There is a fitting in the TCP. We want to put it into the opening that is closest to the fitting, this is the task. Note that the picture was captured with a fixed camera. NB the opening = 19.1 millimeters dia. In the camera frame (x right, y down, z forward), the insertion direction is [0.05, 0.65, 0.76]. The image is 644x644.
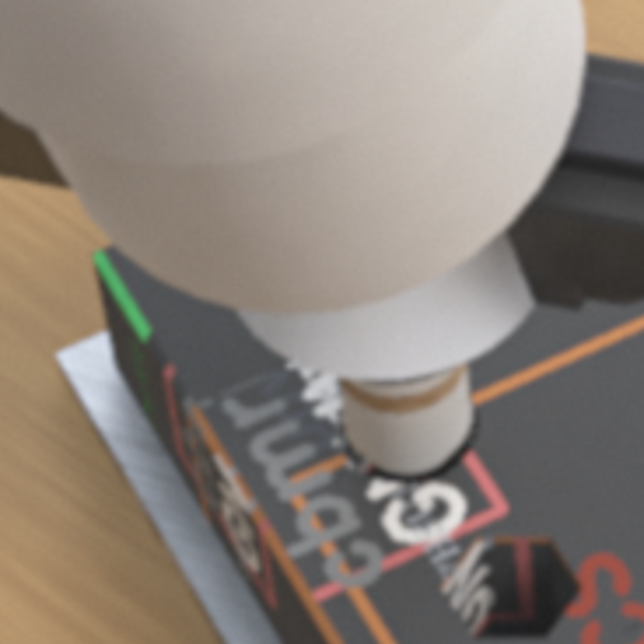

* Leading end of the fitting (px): (409,435)
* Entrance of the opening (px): (407,425)
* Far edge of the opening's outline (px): (400,369)
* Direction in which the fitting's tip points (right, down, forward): [0.05, 0.65, 0.76]
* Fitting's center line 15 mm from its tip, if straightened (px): (401,366)
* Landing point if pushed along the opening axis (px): (410,446)

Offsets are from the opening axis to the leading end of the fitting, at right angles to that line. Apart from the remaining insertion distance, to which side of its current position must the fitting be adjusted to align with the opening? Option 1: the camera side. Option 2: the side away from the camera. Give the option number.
2

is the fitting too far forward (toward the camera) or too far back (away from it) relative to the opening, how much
too far forward, 3.4 mm
